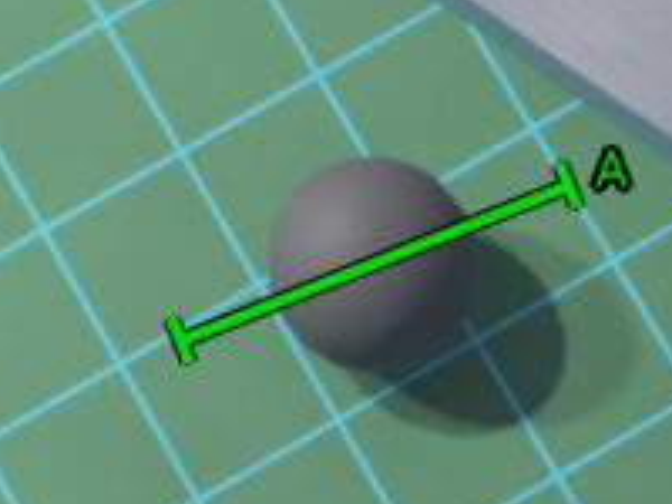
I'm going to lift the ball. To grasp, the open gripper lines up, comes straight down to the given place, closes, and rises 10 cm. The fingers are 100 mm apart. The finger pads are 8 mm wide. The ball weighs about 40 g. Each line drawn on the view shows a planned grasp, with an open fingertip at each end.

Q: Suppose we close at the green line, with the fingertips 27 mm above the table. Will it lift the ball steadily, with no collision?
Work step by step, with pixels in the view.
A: Open fingertips: (180, 341) and (568, 185)
Way in: clear.
The fingers overlap it by 24 mm from their tips.
Width at the pads: 49 mm
Once gripped, the pads press on it about 10° from head-on.
Weight: about 40 g
Center of mass: (373, 266), 1 mm horizontally from the middle of where it's gripped
The pads can hold that.
Answer: Yes
